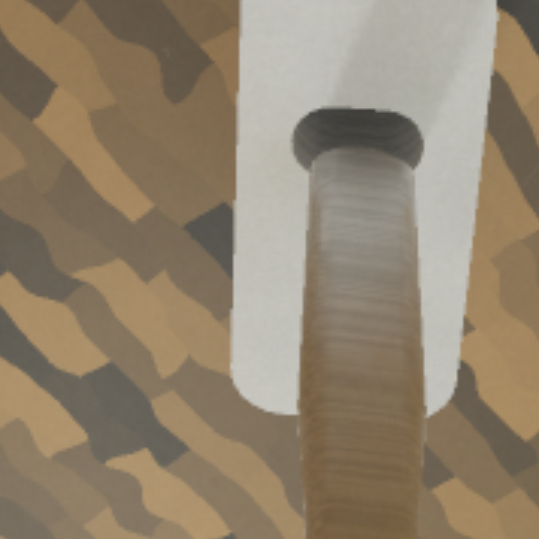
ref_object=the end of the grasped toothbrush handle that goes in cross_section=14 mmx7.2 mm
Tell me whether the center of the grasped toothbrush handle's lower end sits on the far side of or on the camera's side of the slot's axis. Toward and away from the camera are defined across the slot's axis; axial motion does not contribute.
far side
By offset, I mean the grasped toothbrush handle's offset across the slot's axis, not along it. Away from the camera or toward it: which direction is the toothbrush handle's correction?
Toward the camera.
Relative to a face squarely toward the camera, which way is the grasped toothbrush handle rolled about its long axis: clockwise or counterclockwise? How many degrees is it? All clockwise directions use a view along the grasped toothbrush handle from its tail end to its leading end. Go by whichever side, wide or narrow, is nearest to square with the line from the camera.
9° clockwise
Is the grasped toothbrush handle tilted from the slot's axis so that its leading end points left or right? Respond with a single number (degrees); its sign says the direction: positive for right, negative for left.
-1
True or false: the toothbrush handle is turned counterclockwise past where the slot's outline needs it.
False
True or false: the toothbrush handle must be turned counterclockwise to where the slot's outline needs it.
True
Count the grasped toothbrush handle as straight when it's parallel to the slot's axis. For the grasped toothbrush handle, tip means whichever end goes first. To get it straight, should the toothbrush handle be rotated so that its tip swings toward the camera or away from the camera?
Away from the camera
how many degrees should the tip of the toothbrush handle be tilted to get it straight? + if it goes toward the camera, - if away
-2°
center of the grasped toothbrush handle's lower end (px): (362, 161)
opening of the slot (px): (357, 145)
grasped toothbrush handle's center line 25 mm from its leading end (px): (362, 266)
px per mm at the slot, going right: 7.4
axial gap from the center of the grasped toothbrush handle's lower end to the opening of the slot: 1 mm
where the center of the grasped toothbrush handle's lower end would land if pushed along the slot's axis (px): (362, 159)
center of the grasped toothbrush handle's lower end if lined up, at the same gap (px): (357, 146)
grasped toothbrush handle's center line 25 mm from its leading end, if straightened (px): (358, 261)
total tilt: 2°
